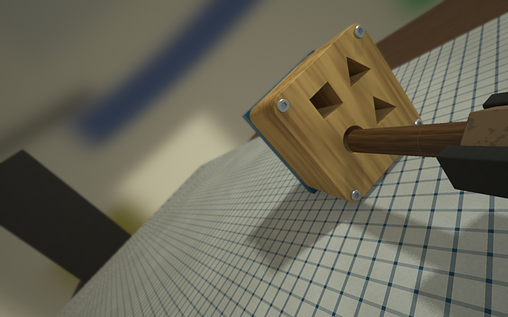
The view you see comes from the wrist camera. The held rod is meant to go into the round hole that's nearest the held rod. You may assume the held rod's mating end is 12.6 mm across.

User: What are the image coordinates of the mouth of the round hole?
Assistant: [355, 139]

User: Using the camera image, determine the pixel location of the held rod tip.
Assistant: [356, 141]

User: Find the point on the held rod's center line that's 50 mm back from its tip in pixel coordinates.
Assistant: [464, 140]

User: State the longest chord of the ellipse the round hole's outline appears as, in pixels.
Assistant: 28 px

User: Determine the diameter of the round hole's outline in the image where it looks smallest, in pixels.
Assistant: 23 px

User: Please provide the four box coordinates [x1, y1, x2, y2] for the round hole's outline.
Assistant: [343, 125, 366, 153]

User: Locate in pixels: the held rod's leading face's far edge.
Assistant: [366, 141]

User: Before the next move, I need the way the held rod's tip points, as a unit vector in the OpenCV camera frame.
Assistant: [-0.28, -0.07, 0.96]

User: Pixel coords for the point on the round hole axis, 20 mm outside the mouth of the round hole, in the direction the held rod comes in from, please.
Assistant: [384, 139]

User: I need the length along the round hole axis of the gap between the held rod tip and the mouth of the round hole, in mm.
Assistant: 3.2 mm

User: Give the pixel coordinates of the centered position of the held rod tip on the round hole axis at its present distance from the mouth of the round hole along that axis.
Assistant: [359, 139]

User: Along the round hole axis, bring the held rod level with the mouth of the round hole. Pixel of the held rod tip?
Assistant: [352, 141]

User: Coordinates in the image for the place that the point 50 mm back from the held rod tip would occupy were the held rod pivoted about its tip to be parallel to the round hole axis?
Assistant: [464, 141]

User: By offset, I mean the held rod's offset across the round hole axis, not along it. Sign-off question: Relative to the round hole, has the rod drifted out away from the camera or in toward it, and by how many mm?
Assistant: In toward the camera, 1.4 mm

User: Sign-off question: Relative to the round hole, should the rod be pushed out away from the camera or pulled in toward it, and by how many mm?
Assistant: Out away from the camera, 1.4 mm
